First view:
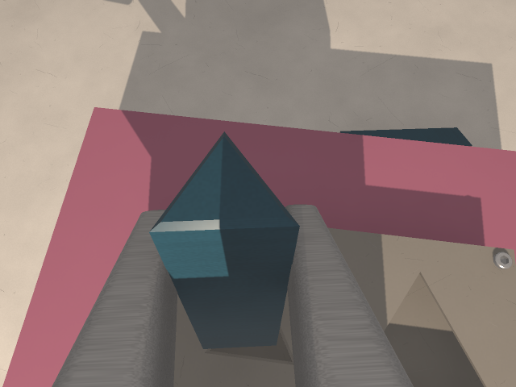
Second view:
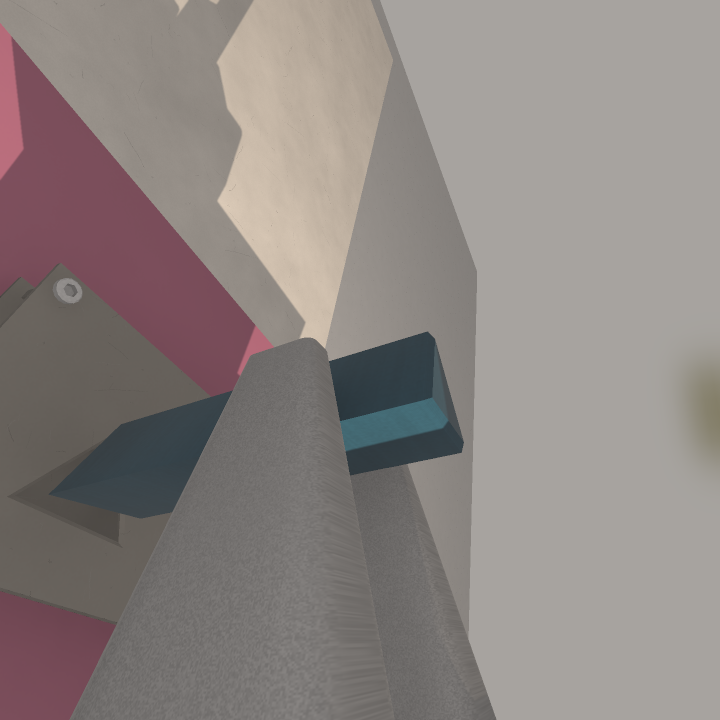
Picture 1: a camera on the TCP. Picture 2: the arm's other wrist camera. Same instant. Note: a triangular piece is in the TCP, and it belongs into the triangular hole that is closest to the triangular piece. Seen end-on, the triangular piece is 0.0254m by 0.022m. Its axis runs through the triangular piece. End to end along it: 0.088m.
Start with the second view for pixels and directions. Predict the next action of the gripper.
Swing the triangular piece's rear end 10° toward the bottom of the picture and 4° toward the viewer, pivoting on its leading end. Turn it 10° clockwise, as seen from its rear end. Move the triangular piece 0.23 cm toward the bottom of the picture and 0.46 cm away from the viewer. Then guide it straight in.
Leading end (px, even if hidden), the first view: (239, 326)
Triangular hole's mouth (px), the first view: (253, 331)
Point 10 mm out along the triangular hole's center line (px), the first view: (253, 329)
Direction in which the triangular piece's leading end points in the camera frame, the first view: [-0.01, 0.55, 0.84]
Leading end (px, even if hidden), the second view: (103, 478)
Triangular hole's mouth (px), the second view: (92, 487)
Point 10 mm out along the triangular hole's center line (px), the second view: (117, 488)
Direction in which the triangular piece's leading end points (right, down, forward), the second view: [-0.91, 0.27, 0.33]
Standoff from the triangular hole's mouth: 1.05 cm
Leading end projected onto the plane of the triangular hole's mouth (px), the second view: (77, 478)
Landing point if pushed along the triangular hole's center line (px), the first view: (240, 328)
